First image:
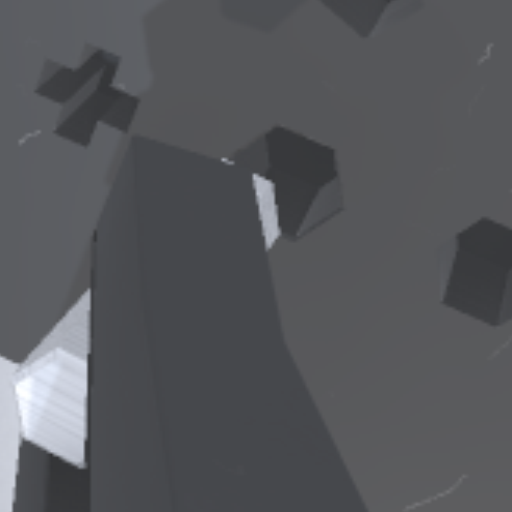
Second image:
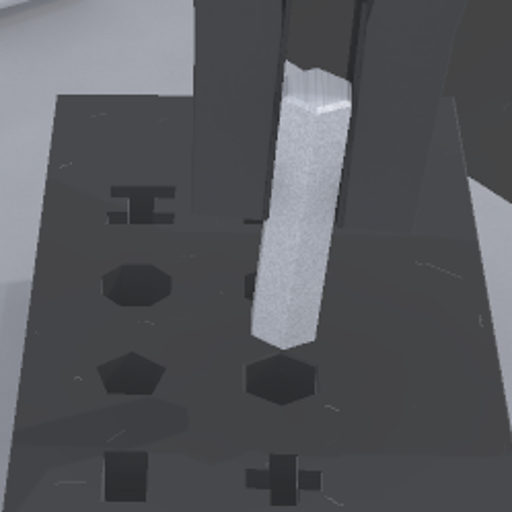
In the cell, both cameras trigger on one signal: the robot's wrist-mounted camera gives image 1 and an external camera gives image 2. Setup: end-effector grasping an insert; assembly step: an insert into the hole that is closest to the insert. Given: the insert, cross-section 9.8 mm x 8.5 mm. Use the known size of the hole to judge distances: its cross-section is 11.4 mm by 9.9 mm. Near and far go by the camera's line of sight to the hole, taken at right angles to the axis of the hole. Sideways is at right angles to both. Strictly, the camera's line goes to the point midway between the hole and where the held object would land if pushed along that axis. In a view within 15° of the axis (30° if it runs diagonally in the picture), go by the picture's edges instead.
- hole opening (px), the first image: (285,183)
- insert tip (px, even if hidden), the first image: (232,206)
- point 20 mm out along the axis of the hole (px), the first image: (242,256)
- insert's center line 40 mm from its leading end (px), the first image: (67,411)
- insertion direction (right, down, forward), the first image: [0.28, -0.34, 0.90]
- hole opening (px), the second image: (280,377)
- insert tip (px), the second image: (282,328)
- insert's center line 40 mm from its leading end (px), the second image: (317,88)
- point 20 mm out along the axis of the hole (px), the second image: (284,262)
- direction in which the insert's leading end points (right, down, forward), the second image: [-0.04, 0.79, 0.61]
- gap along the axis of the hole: 11 mm
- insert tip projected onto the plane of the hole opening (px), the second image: (280,391)
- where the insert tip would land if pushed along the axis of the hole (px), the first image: (256,169)
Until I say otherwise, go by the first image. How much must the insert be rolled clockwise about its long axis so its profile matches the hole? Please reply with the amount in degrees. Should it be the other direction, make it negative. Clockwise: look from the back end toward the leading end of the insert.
-1
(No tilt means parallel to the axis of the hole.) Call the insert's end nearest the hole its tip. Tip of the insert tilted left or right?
Right
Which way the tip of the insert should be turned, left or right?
It should be turned to the left.
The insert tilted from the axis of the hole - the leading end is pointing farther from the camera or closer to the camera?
closer
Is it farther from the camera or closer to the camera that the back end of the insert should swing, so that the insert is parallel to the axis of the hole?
closer
